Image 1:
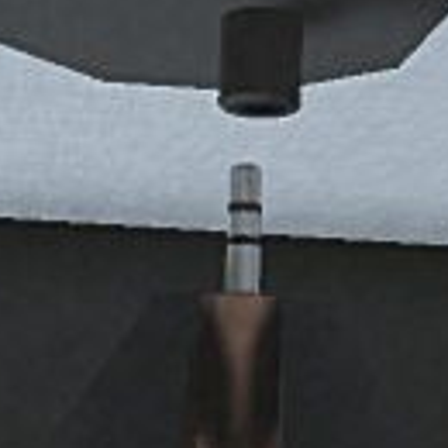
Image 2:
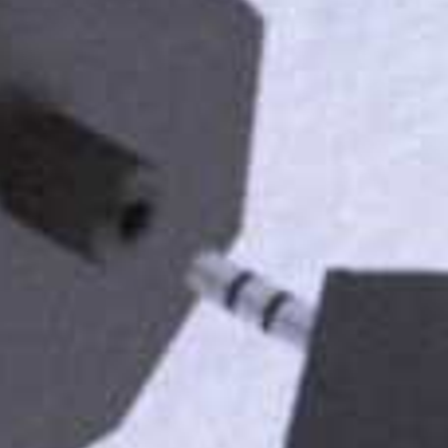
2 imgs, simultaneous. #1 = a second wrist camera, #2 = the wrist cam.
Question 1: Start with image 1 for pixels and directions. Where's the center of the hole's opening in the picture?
(259,108)

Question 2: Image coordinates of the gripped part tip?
(246,165)

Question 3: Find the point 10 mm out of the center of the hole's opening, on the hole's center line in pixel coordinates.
(256,199)

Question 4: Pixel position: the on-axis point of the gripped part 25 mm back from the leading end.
(238,408)

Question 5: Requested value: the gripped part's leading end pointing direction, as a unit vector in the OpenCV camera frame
[0.02, -0.97, 0.25]

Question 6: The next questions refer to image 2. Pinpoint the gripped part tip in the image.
(197,267)

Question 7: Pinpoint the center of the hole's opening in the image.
(134,219)

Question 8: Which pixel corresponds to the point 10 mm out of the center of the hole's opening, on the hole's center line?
(233,275)

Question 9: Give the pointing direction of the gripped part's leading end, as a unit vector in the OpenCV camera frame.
[-0.81, -0.45, 0.39]

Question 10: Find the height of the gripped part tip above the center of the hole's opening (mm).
6.4 mm

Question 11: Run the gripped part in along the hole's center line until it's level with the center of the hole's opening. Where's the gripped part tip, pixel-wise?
(135,232)

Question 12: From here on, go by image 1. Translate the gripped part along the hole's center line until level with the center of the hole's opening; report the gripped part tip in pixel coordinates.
(248,108)

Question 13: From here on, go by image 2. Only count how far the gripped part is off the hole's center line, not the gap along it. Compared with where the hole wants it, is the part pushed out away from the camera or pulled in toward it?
Pushed out

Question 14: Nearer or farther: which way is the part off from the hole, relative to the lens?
Farther
